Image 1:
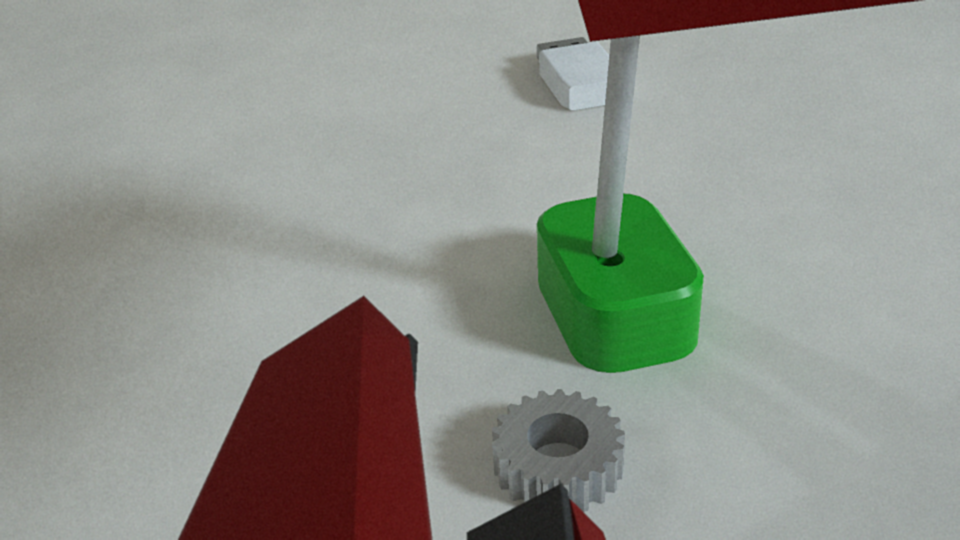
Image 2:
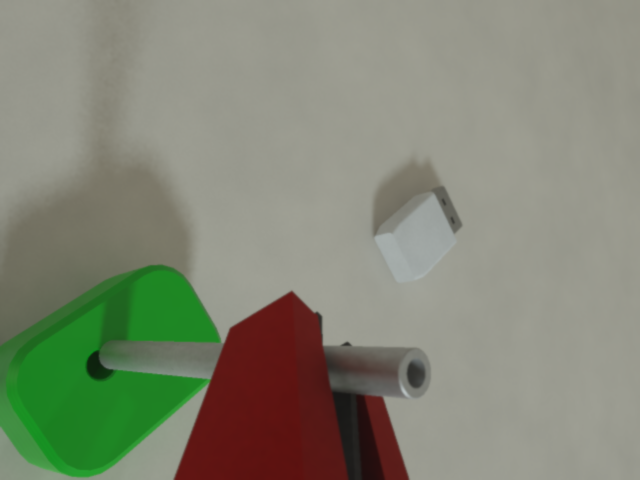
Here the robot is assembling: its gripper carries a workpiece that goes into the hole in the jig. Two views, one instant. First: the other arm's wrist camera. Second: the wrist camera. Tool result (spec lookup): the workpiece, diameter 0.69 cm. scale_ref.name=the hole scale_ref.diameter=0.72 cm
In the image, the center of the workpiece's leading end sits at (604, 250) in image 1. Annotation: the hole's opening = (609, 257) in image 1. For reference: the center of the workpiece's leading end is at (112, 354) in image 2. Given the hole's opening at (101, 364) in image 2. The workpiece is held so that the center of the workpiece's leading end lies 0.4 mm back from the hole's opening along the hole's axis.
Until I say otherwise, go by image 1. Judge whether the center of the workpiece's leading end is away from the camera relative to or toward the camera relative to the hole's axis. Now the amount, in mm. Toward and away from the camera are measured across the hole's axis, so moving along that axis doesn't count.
3.0 mm away
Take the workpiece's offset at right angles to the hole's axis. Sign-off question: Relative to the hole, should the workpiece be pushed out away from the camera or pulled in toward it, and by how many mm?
In toward the camera, 3.0 mm
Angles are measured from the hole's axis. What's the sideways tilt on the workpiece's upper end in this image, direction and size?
Right, 3.7°
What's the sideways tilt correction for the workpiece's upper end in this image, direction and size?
Left, 3.7°
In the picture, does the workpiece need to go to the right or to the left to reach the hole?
It needs to go to the right.
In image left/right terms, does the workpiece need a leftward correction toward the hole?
No
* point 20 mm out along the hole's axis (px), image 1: (611, 195)
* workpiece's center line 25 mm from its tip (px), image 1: (612, 172)
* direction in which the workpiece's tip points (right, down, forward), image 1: [-0.01, 0.81, 0.59]
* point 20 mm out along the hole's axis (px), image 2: (138, 362)
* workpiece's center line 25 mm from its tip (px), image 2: (163, 357)
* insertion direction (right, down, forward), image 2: [-0.66, 0.17, 0.73]
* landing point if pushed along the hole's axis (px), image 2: (112, 354)
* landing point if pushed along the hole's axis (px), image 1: (604, 251)
